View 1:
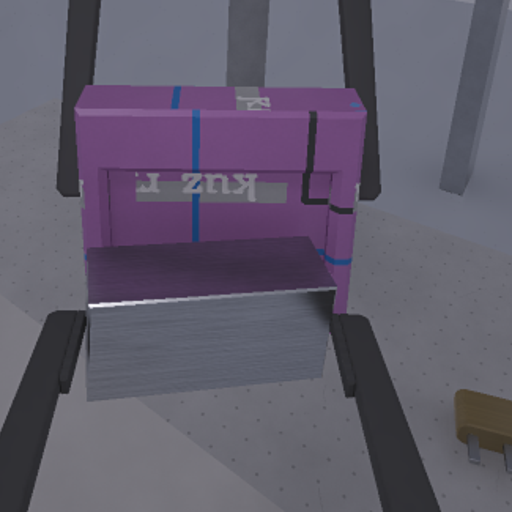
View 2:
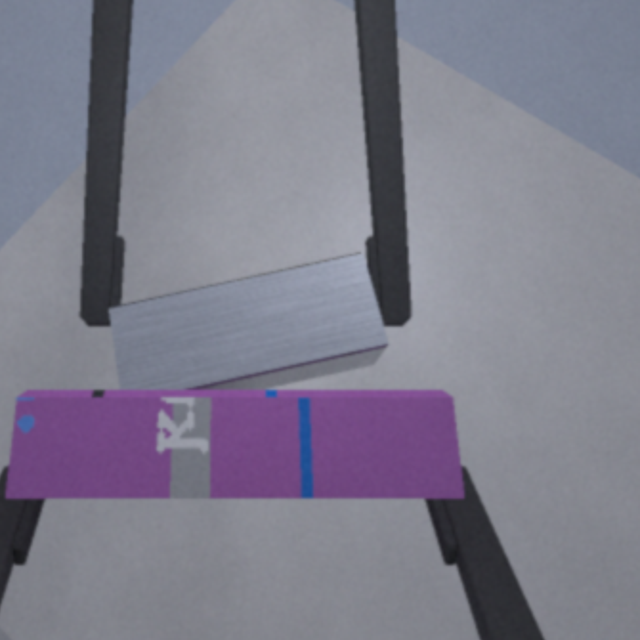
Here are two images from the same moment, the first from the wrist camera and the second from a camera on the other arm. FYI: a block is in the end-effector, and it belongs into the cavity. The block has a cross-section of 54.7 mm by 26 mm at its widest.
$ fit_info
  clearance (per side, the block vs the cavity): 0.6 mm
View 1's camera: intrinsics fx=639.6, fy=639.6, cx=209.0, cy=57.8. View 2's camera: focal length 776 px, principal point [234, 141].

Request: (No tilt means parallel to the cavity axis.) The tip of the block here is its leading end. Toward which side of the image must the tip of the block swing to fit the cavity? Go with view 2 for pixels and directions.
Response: Left
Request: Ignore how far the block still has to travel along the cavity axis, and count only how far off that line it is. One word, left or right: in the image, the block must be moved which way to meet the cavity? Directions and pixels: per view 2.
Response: left
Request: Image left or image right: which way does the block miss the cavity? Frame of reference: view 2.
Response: Image right
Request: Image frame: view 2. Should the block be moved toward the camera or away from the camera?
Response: toward the camera
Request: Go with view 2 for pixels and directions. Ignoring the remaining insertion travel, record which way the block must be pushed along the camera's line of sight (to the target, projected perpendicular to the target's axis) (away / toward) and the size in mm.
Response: Toward, 13.5 mm
